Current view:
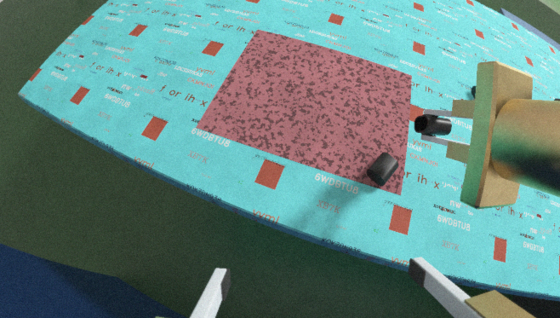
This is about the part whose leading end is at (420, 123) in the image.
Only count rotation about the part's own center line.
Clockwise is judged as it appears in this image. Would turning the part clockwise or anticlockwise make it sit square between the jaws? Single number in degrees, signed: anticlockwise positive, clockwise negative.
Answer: -10
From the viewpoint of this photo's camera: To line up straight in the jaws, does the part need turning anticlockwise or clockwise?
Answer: clockwise
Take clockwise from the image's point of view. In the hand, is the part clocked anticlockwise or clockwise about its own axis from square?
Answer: anticlockwise
